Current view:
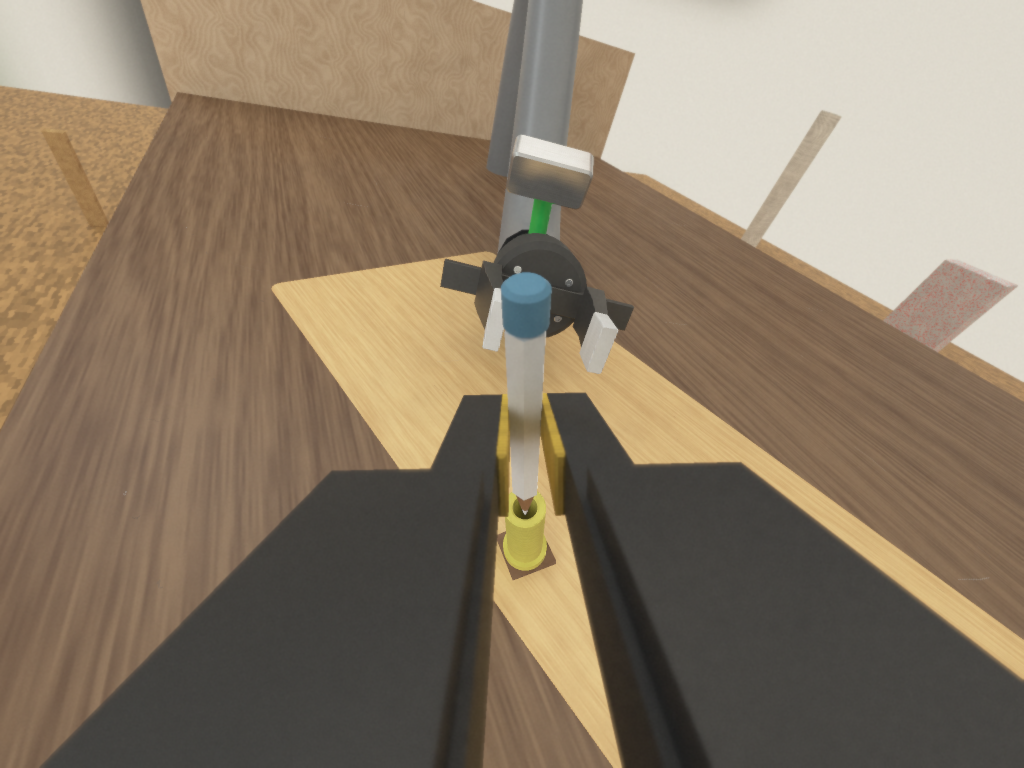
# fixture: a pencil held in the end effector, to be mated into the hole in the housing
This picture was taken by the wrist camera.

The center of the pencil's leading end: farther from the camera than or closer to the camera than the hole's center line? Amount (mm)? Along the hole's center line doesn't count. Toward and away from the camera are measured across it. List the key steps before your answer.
Leading end at [525, 513], hole at [525, 506]
Gap along the axis ≈ 2.5 mm
Pushed straight in, it lands at [525, 515]
Its miss has a component of 9.6 px closer to the camera
Scale that way ≈ 2.54 px/mm
Offset = 9.6 / 2.54 = 3.8 mm
Answer: 3.8 mm closer
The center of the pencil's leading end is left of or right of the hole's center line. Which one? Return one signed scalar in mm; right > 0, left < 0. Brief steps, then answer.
Leading end at [525, 513], hole at [525, 506]
Gap along the axis ≈ 2.5 mm
Pushed straight in, it lands at [525, 515]
Its miss has a component of 0.1 px right
Scale that way ≈ 2.63 px/mm
Offset = 0.1 / 2.63 = 0.0 mm
Answer: 0.0
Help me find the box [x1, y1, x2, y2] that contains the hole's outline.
[512, 494, 537, 518]
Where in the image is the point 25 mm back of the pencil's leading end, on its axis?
[525, 481]
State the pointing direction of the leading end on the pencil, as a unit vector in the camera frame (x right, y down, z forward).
[0.02, 0.67, 0.75]
